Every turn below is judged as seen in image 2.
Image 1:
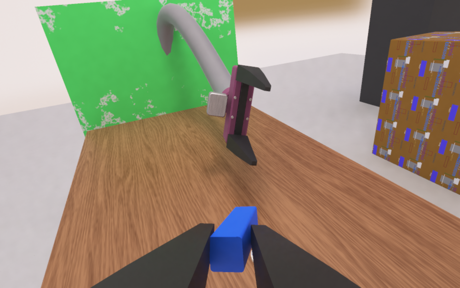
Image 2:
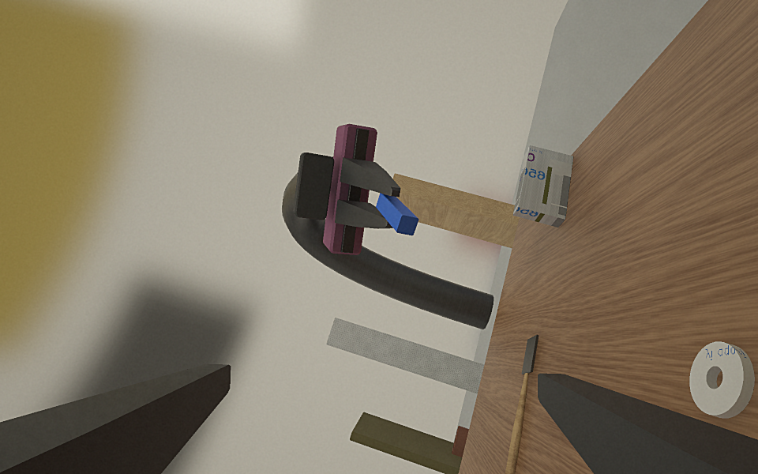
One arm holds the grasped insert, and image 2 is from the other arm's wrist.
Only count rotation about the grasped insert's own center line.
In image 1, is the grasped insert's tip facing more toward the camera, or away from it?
away

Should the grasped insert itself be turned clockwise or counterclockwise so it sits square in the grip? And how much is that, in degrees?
counterclockwise, 6°
